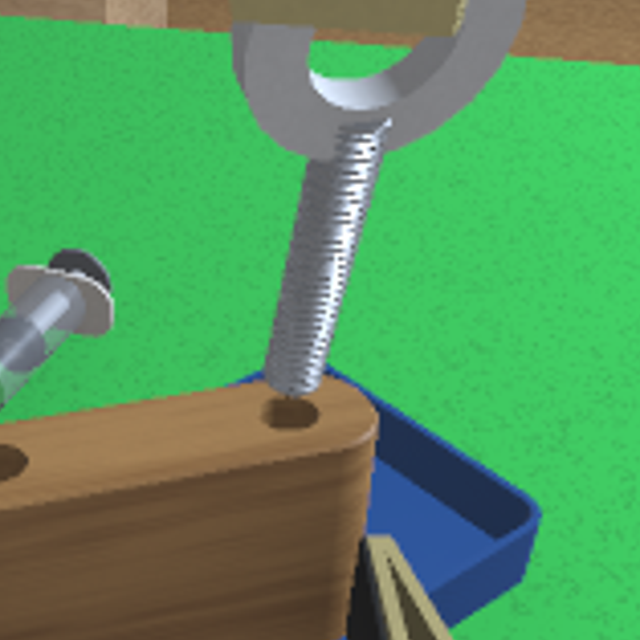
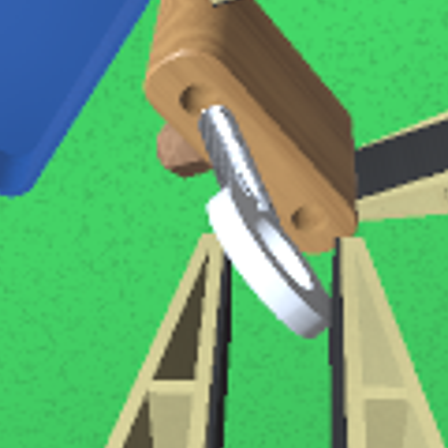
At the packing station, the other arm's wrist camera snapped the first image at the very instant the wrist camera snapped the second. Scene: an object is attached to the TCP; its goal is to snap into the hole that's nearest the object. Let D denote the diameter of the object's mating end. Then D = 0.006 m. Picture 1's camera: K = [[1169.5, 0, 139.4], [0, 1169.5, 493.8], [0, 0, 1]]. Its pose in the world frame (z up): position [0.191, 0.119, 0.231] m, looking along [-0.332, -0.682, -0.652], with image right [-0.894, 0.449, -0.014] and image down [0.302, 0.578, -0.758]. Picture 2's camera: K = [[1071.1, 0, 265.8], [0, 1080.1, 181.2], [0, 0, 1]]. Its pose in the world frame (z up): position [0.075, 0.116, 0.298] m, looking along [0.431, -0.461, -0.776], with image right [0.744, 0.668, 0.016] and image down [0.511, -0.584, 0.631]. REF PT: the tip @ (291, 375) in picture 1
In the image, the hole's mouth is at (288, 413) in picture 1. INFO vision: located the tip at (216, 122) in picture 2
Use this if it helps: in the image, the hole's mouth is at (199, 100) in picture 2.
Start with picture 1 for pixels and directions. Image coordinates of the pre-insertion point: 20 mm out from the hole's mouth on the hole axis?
(299, 236)
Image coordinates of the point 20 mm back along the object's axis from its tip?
(329, 220)
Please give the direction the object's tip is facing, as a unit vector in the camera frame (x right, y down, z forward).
[-0.05, 0.57, 0.82]
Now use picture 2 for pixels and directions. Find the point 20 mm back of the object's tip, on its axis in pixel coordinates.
(242, 186)
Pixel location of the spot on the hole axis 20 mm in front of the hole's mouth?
(189, 183)
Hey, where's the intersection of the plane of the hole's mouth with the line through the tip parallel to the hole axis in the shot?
(219, 96)
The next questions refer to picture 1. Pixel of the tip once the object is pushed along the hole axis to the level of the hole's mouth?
(288, 430)
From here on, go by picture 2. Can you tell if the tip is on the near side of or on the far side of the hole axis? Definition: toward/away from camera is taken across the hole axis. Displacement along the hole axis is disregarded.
Near side
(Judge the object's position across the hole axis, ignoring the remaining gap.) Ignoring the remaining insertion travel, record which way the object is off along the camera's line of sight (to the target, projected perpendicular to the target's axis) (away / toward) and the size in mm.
Toward, 1 mm
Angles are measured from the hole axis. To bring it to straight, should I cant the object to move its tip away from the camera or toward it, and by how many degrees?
Tip toward the camera, 12°
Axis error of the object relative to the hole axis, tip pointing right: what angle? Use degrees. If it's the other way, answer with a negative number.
-13
